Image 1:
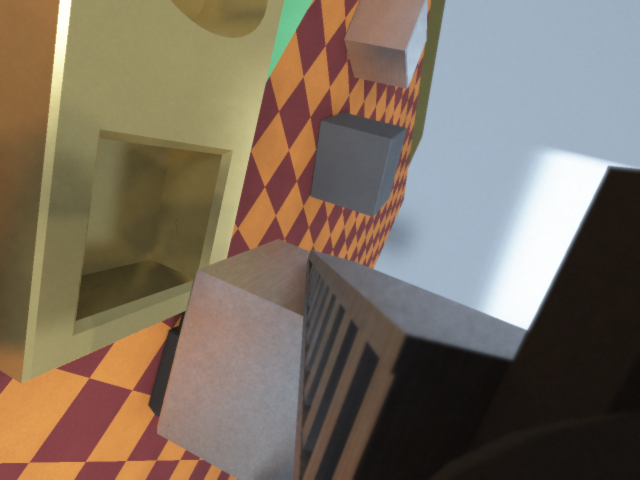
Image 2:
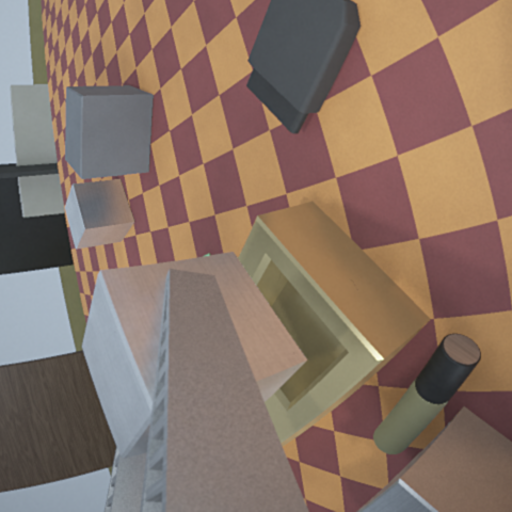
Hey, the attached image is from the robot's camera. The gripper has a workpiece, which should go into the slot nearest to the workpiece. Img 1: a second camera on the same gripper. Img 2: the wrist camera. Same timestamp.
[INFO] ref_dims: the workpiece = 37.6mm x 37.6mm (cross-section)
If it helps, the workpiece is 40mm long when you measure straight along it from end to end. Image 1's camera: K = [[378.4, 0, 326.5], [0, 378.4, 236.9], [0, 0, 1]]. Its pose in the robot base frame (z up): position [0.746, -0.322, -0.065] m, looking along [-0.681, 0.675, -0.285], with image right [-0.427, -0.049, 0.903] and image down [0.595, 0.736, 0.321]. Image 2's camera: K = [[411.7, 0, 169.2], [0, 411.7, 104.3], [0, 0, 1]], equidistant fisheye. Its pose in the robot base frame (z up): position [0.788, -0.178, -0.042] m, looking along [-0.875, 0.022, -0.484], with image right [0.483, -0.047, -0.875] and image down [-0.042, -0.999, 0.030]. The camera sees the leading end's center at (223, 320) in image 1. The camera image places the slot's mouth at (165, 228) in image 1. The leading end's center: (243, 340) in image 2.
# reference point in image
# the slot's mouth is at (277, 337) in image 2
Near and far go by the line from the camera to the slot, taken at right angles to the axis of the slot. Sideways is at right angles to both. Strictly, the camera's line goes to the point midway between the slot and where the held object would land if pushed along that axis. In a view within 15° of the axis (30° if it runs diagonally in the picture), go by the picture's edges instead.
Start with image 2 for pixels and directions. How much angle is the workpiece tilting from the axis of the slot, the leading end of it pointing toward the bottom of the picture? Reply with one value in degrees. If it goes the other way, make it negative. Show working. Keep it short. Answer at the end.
Leading end at (243, 340)
30 mm back along its center line: (145, 365)
If it were straight, that would be at (147, 374)
The difference has a component of 8.9 px toward the top of the picture
At about 3.78 px/mm, that's 8.9 / 3.78 = 2.4 mm
Its tail end leans asin(2.4 / 30) = 5° that way, so its leading end points toward the bottom of the picture
So: 5

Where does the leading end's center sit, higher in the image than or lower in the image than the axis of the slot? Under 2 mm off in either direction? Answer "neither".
Higher

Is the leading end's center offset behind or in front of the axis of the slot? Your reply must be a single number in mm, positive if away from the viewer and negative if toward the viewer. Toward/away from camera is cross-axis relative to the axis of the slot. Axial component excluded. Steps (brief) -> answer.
Image 2: leading end at (243, 340), slot at (277, 337)
Image 1: leading end at (223, 320), slot at (165, 228)
Let g be the gap along the axis, d the offset away from image 2's camera, and s the offset downward in image 2
s ≈ -4.0 mm
In image 2 it looks 9.2 mm out along the axis: 0.81 g + 0.59 d + 0.01 s = 9.2
In image 1 it looks 15.5 mm across the axis (down is positive): -1.0 d + 0.04 s = 15.5
Solving: g = 22.8 mm, d = -15.7 mm
So: -15.7
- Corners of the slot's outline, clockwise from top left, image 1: (107, 141), (227, 156), (201, 281), (82, 324)
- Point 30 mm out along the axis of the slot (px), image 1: (266, 268)
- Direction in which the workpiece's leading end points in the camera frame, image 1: [-0.91, -0.35, 0.21]
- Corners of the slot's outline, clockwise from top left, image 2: (266, 260), (341, 351), (286, 405), (230, 325)
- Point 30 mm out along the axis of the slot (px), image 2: (204, 369)
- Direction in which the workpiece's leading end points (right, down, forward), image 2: [0.89, 0.04, 0.45]
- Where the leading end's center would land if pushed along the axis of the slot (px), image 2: (299, 314)
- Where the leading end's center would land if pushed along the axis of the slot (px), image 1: (151, 286)
